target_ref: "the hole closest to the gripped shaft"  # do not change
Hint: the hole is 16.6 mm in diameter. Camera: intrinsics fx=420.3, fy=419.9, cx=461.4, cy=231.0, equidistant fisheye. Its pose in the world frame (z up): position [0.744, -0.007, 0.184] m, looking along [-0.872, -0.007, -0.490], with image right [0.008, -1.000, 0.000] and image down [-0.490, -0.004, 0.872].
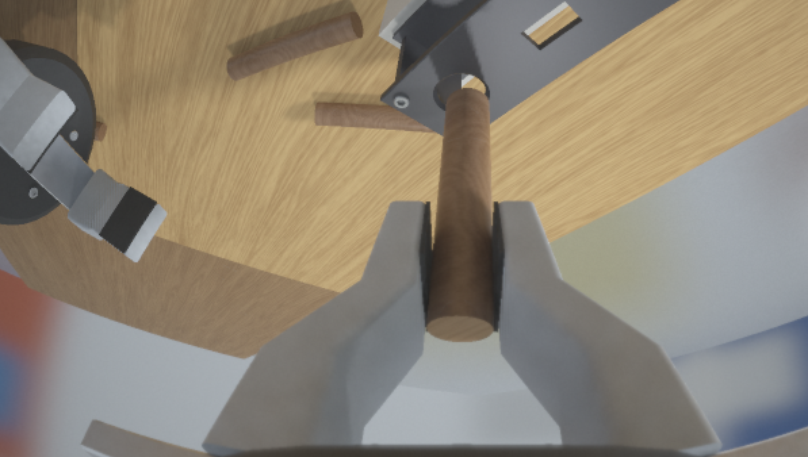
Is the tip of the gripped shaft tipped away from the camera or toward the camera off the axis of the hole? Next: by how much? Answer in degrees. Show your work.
Tip at x=467, y=105
50 mm back along its center line: x=463, y=223
If it were straight, that would be at x=469, y=237
The difference has a component of 12.3 px toward the camera
At about 1.9 px/mm, that's 12.3 / 1.9 = 6.5 mm
Its tail end leans asin(6.5 / 50) = 7° that way, so its tip points away from the camera
Answer: Away, 7°
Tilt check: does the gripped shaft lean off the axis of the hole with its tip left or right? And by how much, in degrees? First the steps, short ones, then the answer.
Tip at x=467, y=105
50 mm back along its center line: x=463, y=223
If it were straight, that would be at x=469, y=237
The difference has a component of 5.6 px left
At about 3.88 px/mm, that's 5.6 / 3.88 = 1.4 mm
Its tail end leans asin(1.4 / 50) = 2° that way, so its tip points right
Answer: Right, 2°
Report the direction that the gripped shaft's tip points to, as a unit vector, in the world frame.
[-0.13, -0.03, -0.99]
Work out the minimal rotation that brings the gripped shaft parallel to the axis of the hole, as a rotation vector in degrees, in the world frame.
[2, -7, 0]
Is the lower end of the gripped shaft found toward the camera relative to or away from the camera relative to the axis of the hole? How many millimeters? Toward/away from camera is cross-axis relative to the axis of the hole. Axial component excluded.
Away, 0.7 mm
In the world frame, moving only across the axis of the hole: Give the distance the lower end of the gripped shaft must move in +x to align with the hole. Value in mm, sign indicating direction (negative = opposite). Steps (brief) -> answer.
Move right ≈ -2.1 mm, along [0.02, -1.00, 0.00]
Move away from the camera ≈ -0.7 mm, along [-1.00, -0.02, 0.00]
x: -2.1 × 0.02 + -0.7 × -1.0 = 0.7 mm
Answer: +0.7
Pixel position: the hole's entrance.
x=461, y=95
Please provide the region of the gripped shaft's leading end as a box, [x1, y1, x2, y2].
[446, 87, 489, 122]
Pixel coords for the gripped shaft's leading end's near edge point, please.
x=467, y=87
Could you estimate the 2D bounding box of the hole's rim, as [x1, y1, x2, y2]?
[437, 76, 485, 112]
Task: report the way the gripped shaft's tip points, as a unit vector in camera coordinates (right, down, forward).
[0.03, -0.80, 0.60]
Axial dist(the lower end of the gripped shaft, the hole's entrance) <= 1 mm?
No
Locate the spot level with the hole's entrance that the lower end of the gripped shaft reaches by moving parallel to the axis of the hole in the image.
x=467, y=96
